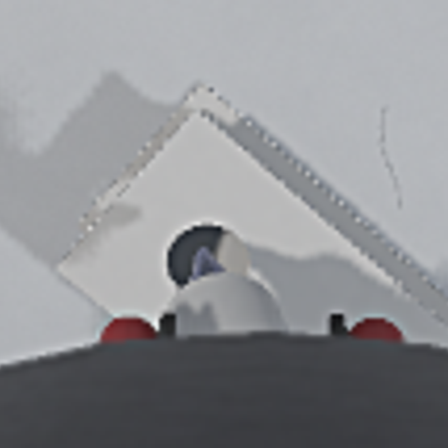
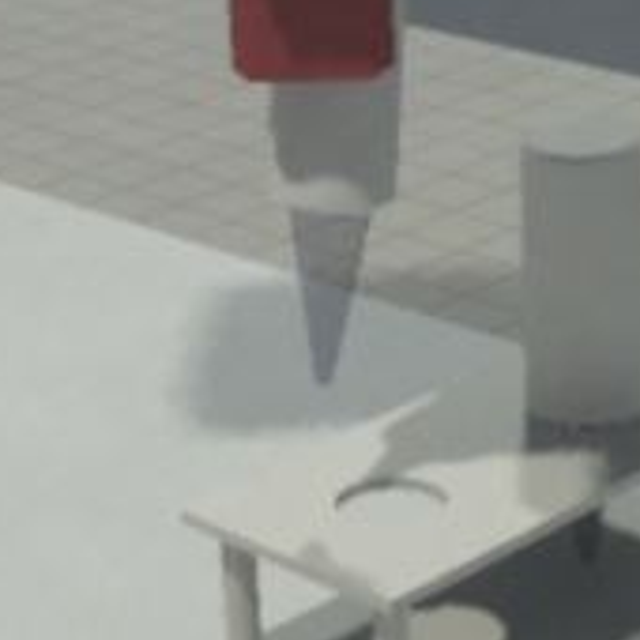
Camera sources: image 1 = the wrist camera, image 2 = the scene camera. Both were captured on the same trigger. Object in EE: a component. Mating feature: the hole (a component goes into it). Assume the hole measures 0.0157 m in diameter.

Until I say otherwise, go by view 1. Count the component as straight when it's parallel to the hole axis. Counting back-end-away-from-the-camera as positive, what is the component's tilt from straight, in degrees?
3 degrees
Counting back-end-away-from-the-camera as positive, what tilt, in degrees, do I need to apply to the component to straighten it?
-3 degrees
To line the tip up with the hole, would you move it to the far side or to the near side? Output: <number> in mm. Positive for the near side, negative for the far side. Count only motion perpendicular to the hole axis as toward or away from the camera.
-8.5
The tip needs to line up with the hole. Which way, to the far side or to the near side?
far side
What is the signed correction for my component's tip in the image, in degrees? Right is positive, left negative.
9°
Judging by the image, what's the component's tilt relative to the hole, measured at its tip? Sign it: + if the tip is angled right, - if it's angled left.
-9°
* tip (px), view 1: (203, 254)
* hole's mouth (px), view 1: (208, 264)
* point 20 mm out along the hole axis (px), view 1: (203, 306)
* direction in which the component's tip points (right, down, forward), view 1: [-0.14, -0.39, 0.91]
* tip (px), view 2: (323, 383)
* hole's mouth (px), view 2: (391, 501)
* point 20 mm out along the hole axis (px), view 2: (385, 368)
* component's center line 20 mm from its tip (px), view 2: (329, 239)
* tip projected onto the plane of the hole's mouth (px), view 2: (329, 502)
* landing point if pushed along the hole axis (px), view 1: (207, 220)
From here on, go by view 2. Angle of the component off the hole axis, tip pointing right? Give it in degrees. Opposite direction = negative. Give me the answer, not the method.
-5
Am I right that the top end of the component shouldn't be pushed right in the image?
Yes
